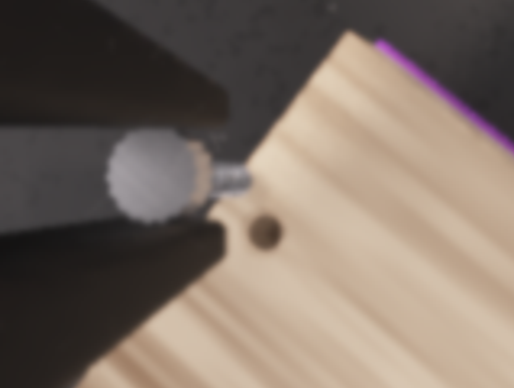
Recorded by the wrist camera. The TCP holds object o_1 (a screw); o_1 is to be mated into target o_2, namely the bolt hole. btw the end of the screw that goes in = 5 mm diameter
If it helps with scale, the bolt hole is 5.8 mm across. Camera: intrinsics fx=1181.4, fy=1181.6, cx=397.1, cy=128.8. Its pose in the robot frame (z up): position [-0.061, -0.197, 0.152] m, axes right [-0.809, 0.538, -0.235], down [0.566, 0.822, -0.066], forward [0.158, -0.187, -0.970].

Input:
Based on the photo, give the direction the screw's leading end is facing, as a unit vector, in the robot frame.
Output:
[0.03, -0.02, -1.00]
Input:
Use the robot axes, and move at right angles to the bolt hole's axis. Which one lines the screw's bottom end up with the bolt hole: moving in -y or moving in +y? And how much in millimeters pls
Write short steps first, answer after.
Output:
Move down in the image ≈ 7.9 mm, along [0.56, 0.83, 0.00]
Move away from the camera ≈ -1.8 mm, along [0.83, -0.56, 0.00]
y: 7.9 × 0.83 + -1.8 × -0.56 = 7.6 mm
So: +y, 7.6 mm
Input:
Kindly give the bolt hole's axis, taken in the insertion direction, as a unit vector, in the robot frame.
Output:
[0.00, 0.00, -1.00]
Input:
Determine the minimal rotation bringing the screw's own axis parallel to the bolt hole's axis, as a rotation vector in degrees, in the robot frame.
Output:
[1, 2, 0]
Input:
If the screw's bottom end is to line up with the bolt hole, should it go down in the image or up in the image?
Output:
down
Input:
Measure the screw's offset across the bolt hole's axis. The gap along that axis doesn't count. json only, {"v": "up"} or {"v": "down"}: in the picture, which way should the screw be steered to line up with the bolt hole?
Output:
{"v": "down"}
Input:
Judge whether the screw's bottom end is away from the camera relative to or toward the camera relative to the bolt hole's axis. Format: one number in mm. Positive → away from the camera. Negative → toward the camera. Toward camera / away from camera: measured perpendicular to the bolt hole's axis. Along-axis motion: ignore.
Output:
+1.8
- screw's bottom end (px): (238, 180)
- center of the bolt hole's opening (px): (263, 233)
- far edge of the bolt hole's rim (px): (245, 232)
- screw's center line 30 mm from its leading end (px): (158, 174)
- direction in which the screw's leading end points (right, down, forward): [0.20, 0.07, 0.98]
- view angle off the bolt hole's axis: 20°
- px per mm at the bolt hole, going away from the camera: 6.2
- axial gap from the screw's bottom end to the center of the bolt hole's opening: 6.0 mm
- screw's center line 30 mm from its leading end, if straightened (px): (150, 174)
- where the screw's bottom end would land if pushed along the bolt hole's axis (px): (252, 181)
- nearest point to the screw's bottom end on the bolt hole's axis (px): (249, 233)
